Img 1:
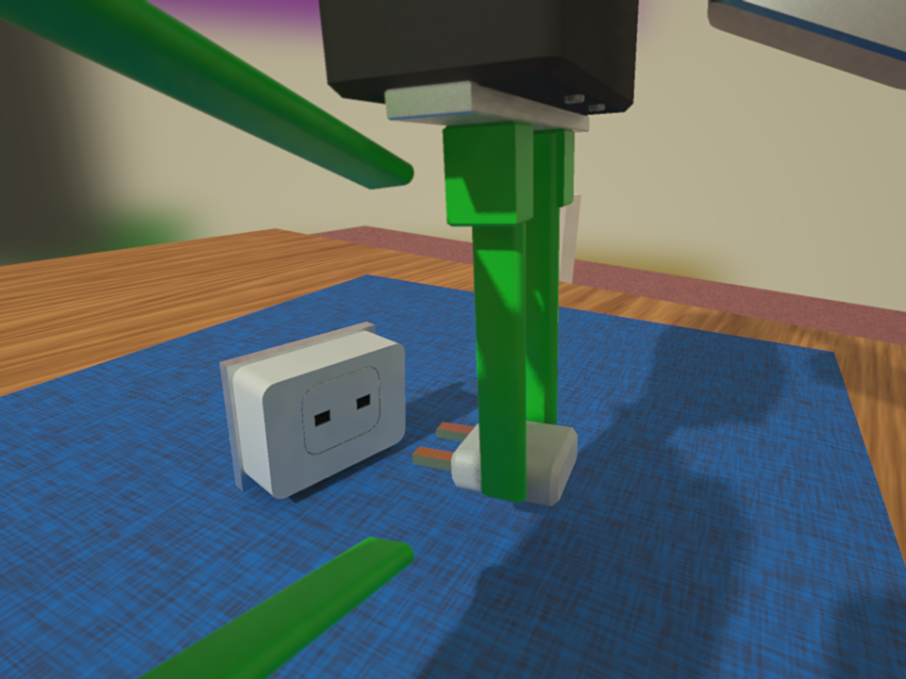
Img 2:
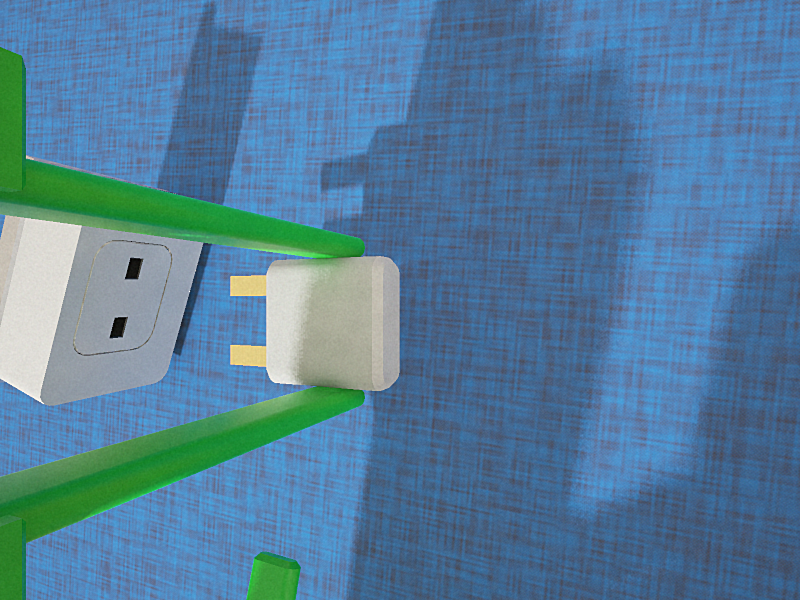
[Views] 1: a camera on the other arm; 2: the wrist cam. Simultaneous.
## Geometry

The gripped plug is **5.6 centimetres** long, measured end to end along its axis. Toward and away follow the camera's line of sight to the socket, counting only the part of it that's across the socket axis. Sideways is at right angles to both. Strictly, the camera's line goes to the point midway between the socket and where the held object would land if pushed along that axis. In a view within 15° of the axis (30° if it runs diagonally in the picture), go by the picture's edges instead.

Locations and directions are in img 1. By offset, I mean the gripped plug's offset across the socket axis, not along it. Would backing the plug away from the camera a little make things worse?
Yes
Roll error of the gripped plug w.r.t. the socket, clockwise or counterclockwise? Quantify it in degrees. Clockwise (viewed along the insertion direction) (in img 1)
0°
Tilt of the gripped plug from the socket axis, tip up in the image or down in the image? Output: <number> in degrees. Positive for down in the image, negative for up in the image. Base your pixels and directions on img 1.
17
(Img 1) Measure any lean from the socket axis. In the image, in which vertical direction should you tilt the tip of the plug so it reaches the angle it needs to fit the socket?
Up
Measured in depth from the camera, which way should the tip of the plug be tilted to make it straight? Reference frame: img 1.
Away from the camera
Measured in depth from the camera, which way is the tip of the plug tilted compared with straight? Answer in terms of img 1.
Toward the camera
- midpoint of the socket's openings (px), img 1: (343, 409)
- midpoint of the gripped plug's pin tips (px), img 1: (427, 441)
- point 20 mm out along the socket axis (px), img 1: (372, 426)
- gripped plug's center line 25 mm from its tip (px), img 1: (486, 451)
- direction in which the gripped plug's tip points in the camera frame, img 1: [-0.92, -0.08, 0.39]
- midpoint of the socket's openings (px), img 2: (126, 298)
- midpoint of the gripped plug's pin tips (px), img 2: (233, 320)
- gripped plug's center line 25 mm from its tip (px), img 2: (297, 321)
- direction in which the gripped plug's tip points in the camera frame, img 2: [-0.92, 0.00, 0.40]
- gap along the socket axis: 4.44 cm
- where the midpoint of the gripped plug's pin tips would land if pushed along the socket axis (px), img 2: (133, 276)
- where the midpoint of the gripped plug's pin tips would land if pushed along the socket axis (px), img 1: (358, 404)
